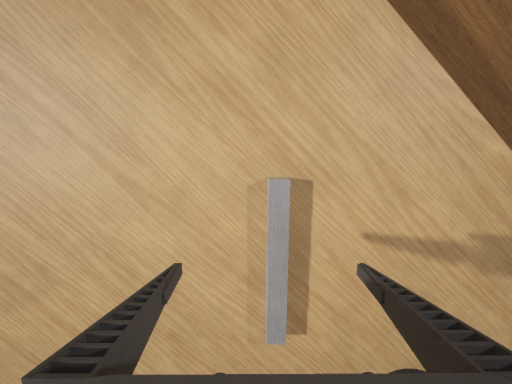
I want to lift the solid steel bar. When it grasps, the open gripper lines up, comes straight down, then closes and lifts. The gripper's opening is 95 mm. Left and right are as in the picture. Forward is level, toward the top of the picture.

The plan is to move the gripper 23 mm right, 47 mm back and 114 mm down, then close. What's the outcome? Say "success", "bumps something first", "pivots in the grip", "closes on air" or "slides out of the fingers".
success

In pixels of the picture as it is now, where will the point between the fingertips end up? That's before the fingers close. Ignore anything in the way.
(284, 259)

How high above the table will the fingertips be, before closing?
12 mm

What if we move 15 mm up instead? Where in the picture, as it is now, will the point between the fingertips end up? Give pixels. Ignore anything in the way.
(271, 282)

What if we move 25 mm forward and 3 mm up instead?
(270, 227)

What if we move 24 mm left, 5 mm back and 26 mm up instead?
(220, 305)

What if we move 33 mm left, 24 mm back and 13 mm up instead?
(207, 324)

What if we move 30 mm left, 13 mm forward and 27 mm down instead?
(220, 229)

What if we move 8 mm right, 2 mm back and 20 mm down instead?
(280, 255)

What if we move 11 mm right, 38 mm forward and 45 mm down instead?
(282, 186)

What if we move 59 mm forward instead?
(271, 159)
